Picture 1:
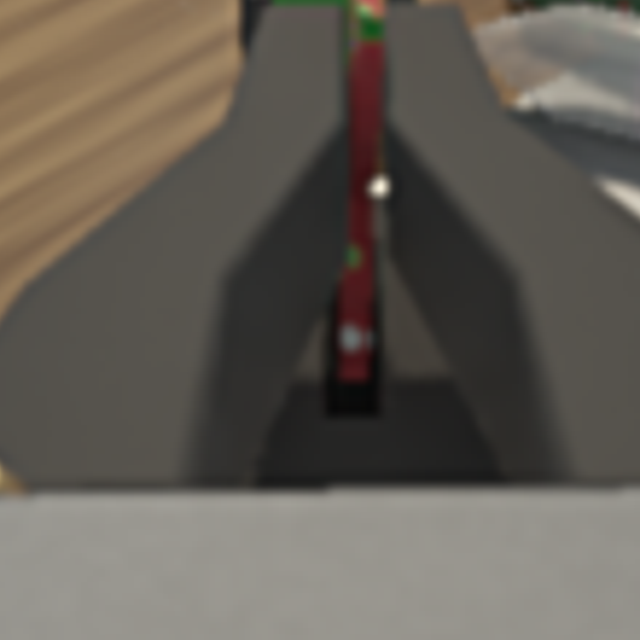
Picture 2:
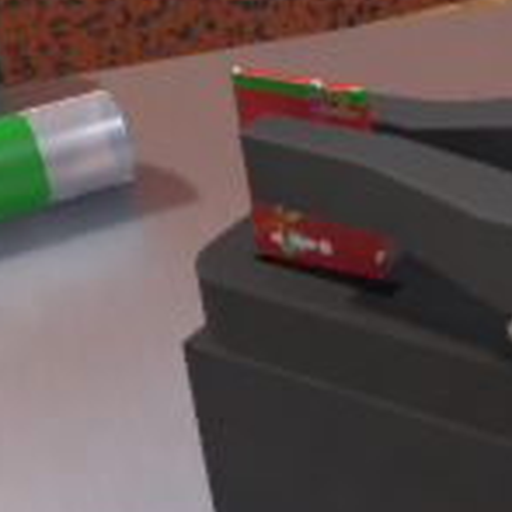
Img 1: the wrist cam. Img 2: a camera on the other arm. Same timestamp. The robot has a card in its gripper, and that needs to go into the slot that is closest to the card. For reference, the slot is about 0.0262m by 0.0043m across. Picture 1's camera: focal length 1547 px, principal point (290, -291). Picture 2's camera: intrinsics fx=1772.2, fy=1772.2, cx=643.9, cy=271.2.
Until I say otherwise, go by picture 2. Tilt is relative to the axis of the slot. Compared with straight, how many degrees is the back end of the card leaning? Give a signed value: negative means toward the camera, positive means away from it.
+5°
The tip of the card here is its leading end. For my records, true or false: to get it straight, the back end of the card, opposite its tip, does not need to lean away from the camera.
True
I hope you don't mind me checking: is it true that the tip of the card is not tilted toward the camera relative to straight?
No
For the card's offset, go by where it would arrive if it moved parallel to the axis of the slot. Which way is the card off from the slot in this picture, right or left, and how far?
Left, 1.0 mm
